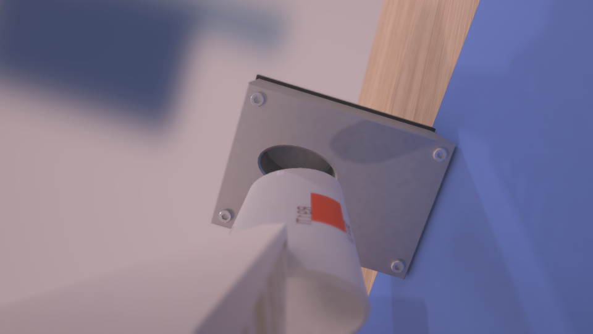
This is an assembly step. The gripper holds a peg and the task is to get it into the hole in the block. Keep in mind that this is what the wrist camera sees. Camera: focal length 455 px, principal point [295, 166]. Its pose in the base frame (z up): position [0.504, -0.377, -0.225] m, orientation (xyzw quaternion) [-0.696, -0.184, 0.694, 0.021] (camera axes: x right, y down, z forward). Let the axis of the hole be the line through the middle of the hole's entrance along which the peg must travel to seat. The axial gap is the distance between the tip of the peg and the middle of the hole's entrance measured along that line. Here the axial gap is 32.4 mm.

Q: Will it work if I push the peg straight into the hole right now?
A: Not yet. Twist the peg 20° clockwise, as seen from its tail end. Then guide it straight in.
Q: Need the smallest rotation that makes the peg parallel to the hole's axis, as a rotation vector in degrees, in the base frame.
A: [0, 0, 0]
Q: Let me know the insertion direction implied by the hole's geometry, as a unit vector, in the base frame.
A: [-1.00, 0.00, 0.00]
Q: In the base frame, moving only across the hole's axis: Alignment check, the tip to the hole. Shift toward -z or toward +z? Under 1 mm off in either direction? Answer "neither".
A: neither
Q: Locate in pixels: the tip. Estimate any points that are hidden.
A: [295, 191]
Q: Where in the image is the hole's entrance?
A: [297, 169]
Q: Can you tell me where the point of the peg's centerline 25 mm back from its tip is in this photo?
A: [292, 214]
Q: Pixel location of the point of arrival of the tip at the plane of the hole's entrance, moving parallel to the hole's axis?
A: [297, 169]
